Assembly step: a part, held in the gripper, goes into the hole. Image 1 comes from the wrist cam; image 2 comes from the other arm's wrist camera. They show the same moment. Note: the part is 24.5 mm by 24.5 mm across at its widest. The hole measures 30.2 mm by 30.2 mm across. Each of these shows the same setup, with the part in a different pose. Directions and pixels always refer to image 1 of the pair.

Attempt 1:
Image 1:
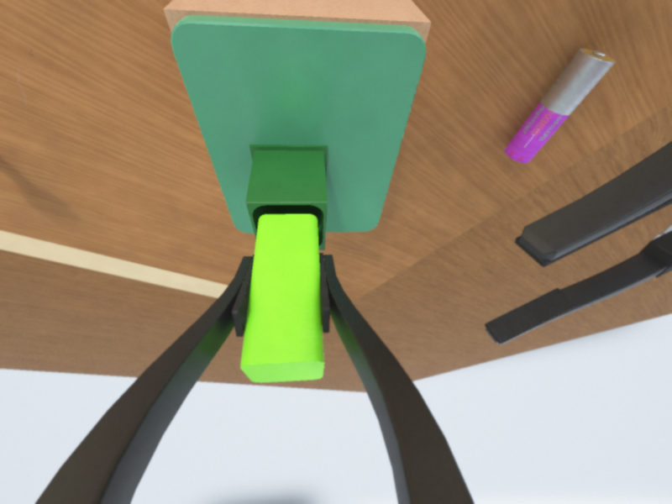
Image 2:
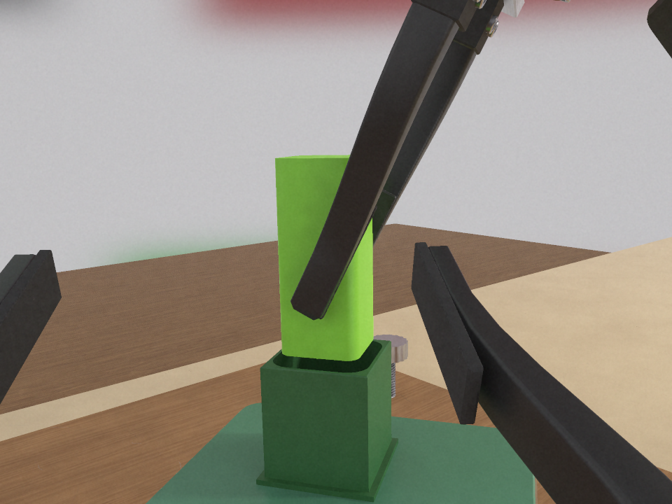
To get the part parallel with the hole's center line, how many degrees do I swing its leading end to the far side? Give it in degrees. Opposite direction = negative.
0.0

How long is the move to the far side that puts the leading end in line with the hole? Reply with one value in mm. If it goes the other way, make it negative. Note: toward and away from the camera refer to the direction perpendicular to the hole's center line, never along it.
0.0

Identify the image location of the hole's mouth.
[289, 229]

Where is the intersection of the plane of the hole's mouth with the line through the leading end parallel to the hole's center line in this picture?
[289, 229]

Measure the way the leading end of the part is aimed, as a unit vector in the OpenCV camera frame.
[-0.06, -0.81, 0.58]

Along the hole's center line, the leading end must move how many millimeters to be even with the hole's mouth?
2.5 mm

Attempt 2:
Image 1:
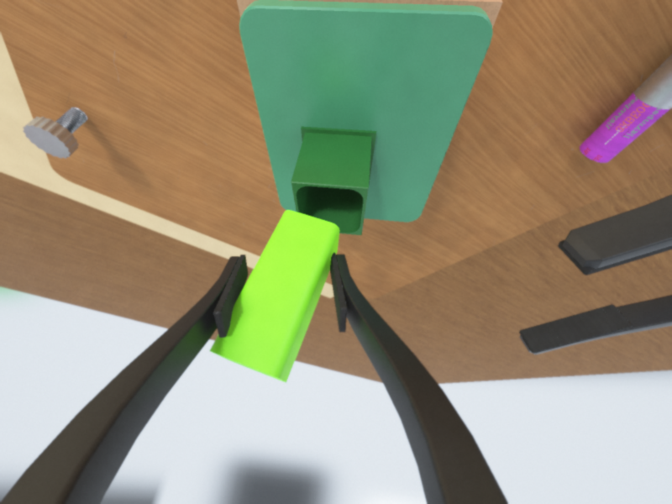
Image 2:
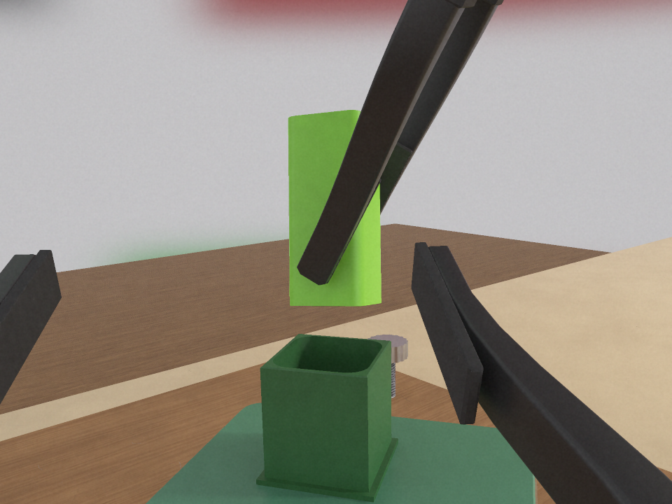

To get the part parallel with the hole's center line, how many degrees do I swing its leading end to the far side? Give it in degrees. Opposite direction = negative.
5.2

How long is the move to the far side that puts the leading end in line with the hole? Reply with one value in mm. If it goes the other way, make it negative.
0.0

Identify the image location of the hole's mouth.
[329, 211]

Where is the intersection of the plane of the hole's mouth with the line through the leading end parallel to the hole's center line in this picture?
[316, 209]

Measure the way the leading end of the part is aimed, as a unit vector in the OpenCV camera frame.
[0.33, -0.82, 0.46]

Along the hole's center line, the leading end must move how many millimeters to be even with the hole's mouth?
14.3 mm

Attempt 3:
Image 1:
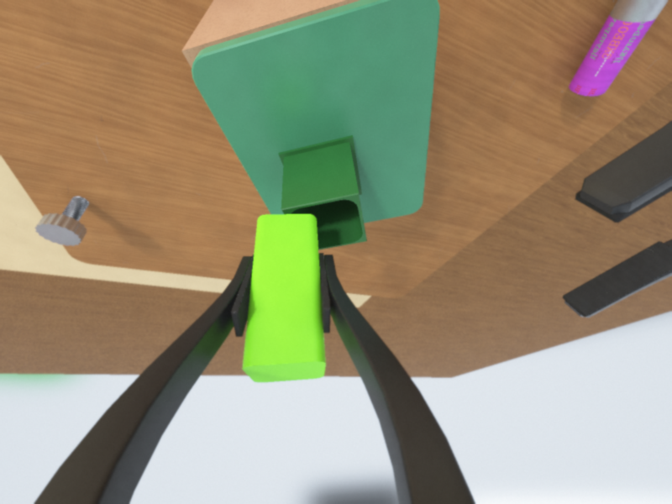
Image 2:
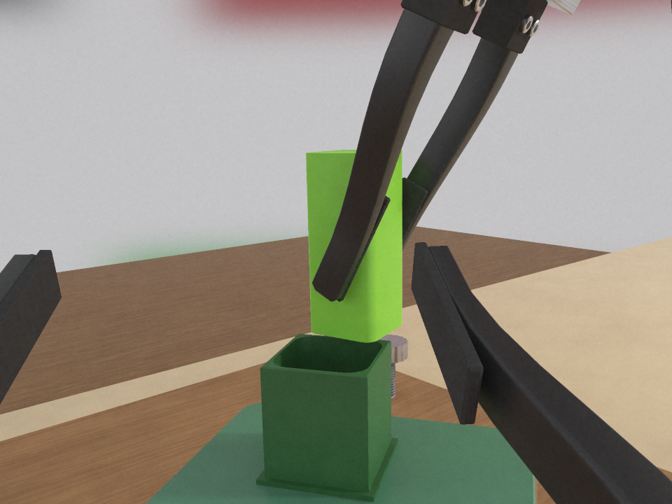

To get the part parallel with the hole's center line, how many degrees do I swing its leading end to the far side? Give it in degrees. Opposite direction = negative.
-0.2

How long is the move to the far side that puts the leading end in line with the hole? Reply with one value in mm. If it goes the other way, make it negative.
0.1

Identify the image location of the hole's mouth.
[328, 227]

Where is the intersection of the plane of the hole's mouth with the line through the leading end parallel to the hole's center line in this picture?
[289, 227]

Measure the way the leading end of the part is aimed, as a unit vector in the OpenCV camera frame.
[-0.08, -0.82, 0.57]

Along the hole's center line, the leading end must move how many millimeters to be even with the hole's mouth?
3.4 mm

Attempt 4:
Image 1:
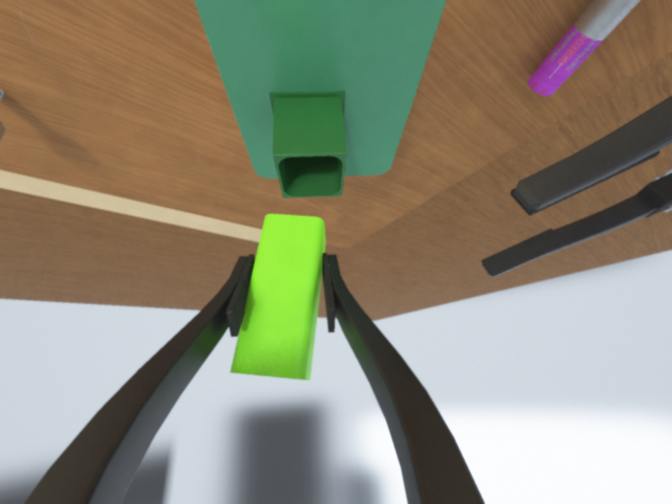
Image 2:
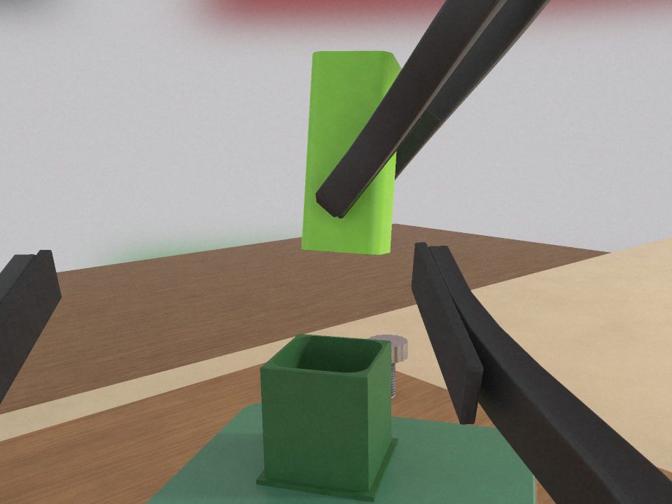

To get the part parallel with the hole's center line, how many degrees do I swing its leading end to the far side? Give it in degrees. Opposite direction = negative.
-1.7

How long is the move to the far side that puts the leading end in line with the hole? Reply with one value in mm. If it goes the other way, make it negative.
4.1

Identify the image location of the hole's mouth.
[311, 178]

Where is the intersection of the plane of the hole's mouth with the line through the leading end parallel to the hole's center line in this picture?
[296, 172]

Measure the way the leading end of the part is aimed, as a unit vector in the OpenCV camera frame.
[0.09, -0.90, 0.42]

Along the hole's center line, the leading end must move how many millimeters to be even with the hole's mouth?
31.5 mm

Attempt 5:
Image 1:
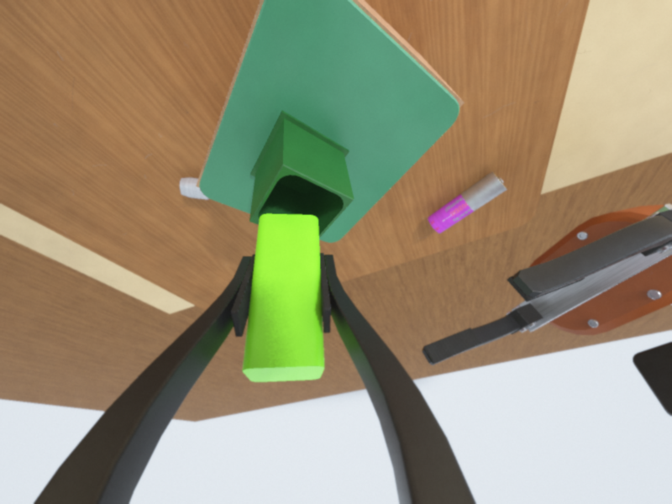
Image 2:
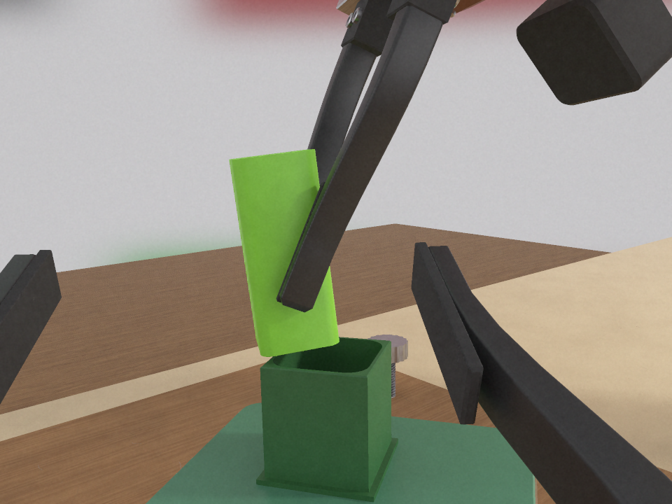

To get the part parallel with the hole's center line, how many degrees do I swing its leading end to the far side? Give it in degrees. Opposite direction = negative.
5.7

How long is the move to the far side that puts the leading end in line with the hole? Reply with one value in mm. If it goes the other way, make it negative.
-9.6

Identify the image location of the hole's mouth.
[300, 211]

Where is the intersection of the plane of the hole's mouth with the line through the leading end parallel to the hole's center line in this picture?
[289, 227]

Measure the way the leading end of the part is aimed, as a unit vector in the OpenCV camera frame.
[-0.06, -0.84, 0.54]

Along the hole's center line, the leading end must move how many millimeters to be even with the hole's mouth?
3.6 mm
